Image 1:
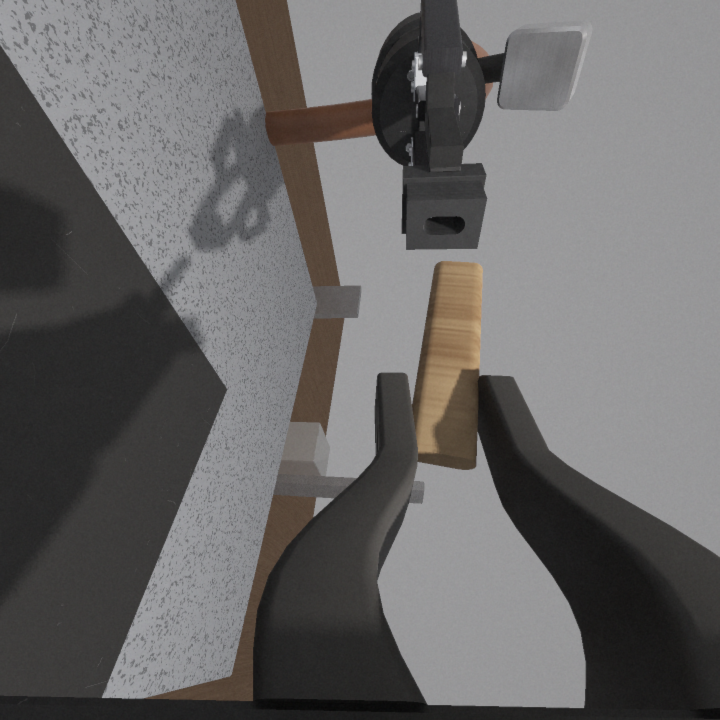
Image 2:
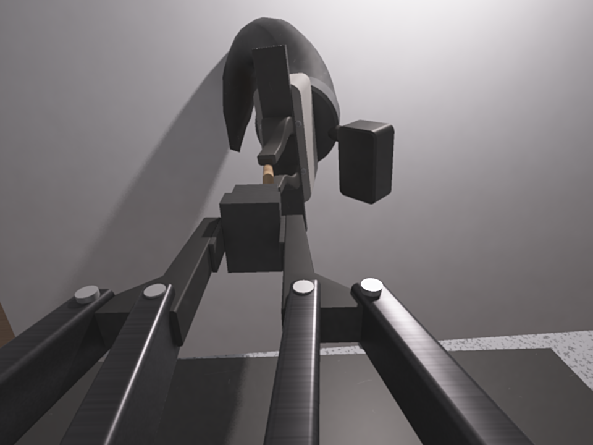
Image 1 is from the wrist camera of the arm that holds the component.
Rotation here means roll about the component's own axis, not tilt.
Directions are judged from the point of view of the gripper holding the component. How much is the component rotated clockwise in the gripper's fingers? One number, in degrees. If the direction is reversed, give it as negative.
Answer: -7
